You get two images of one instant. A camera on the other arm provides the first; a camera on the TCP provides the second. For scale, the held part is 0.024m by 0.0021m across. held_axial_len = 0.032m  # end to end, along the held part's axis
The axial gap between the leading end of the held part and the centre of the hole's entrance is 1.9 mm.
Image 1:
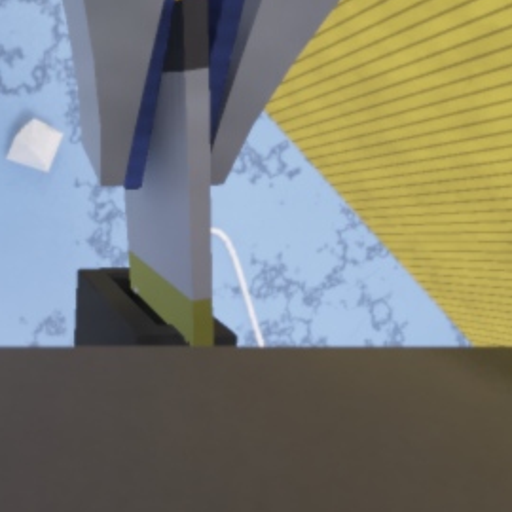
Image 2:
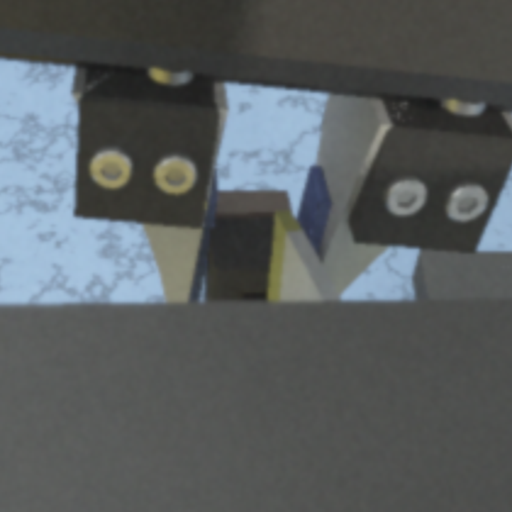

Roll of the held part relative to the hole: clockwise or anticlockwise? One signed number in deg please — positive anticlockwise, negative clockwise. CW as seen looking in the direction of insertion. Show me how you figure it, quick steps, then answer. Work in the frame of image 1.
Across its leading end, its midline runs from (158, 315) to (175, 312)
Matched to the hole, that would run from (158, 315) to (175, 312)
So it's rolled about 0°
Answer: 0
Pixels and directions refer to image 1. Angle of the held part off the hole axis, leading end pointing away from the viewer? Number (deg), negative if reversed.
3
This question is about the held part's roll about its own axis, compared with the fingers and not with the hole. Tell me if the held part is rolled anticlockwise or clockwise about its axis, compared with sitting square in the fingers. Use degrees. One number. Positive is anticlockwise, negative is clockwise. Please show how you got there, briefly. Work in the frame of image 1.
Across its leading end, its midline runs from (158, 315) to (175, 312)
Square in the fingers, that would run from (158, 315) to (175, 312)
So it's rolled about 0°
Answer: 0
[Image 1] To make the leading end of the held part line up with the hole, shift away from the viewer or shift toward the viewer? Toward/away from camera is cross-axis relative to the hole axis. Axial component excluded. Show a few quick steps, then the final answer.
Image 1: leading end at (166, 314), hole at (145, 295)
Image 2: leading end at (275, 288), hole at (252, 365)
Let g be the gap along the axis, d the offset away from image 1's camera, and s the offset to the right in image 1
s ≈ 2.9 mm
In image 1 it looks -2.1 mm out along the axis: 0.96 g + 0.26 d = -2.1
In image 2 it looks -10.0 mm out along the axis: 0.63 g + 0.68 d - 0.37 s = -10.0
Solving: g = 1.8 mm, d = -14.8 mm
Answer: Away
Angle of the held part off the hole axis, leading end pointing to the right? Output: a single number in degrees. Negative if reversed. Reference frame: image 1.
8
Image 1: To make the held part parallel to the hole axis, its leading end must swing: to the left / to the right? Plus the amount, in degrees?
Left, 8 deg
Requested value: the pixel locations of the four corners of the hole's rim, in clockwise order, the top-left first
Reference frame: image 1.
(110, 273), (133, 273), (189, 322), (161, 323)
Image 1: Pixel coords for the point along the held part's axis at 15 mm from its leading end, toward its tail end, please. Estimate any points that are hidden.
(160, 185)
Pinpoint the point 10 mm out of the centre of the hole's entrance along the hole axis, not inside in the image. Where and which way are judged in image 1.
(152, 223)
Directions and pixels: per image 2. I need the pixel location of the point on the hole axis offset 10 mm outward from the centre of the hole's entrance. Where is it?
(258, 409)
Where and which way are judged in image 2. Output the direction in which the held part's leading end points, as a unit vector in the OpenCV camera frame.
[-0.16, -0.64, 0.75]
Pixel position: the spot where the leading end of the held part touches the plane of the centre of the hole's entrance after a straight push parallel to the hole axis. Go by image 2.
(274, 280)
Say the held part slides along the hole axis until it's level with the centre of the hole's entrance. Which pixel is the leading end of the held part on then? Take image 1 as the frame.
(165, 329)
